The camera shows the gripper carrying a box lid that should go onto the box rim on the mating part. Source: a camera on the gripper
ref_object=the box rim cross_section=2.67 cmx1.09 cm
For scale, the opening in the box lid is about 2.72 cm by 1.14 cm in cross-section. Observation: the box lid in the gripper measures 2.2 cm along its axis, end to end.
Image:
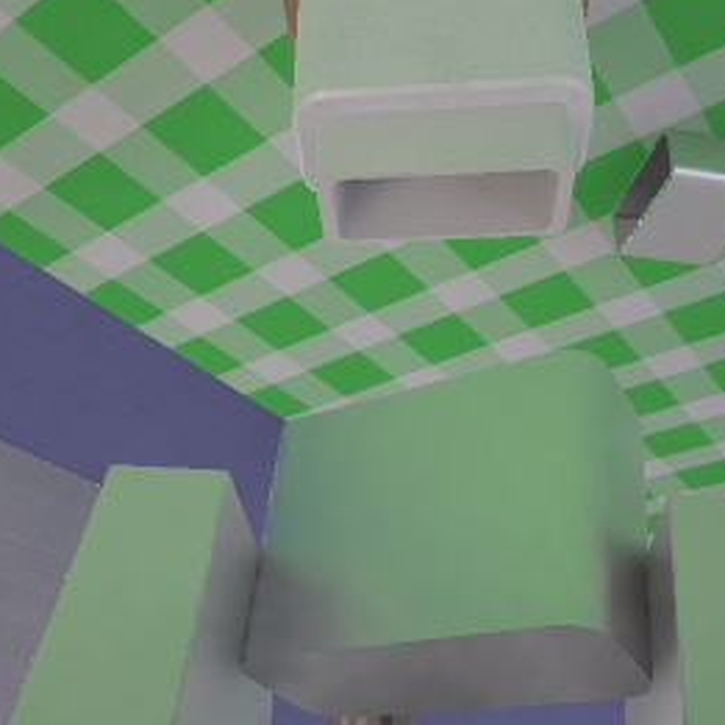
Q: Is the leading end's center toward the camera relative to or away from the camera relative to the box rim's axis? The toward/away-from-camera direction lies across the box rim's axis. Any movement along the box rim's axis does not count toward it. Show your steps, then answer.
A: Leading end at [454, 429], box rim at [443, 206]
Gap along the axis ≈ 31.0 mm
Pushed straight on, it lands at [443, 157]
Its miss has a component of 48.7 px toward the camera
Scale that way ≈ 6.73 px/mm
Offset = 48.7 / 6.73 = 7.2 mm
Answer: toward
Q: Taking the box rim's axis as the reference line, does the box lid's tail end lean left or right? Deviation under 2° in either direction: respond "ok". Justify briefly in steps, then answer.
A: Leading end at [454, 429]
20 mm back along its center line: [437, 648]
If it were straight, that would be at [462, 657]
The difference has a component of 24.2 px left
At about 13.16 px/mm, that's 24.2 / 13.16 = 1.8 mm
Its tail end leans asin(1.8 / 20) = 5° that way, so its leading end points right
Answer: left
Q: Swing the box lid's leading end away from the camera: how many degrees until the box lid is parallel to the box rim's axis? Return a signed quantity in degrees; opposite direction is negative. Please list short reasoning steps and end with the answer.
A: If it were straight, the box lid would be seen about 62° from end-on
It's seen about 56° from end-on
Its tail end leans 62 - 56 = 6° toward the camera, so its leading end points away from the camera
Answer: -6
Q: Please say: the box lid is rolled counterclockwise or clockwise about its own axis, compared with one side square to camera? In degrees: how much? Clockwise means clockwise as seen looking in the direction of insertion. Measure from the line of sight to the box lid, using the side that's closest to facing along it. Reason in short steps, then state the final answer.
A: Across its leading end, its midline runs from [311, 462] to [624, 390]
Square to the camera, that would run from [283, 417] to [631, 441]
So it's rolled about 29° counterclockwise
Answer: counterclockwise, 29°
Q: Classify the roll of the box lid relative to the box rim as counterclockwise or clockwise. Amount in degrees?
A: counterclockwise, 27°
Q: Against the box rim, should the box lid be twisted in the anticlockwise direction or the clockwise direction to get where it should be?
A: clockwise
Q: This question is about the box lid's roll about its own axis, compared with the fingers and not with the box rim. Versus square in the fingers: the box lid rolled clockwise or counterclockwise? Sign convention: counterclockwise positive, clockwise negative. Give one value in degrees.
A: 26
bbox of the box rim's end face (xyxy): [313, 163, 576, 245]
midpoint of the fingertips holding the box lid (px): [443, 555]
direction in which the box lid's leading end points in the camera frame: [0.12, -0.85, 0.52]
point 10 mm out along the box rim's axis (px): [446, 282]
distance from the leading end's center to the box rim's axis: 7.2 mm
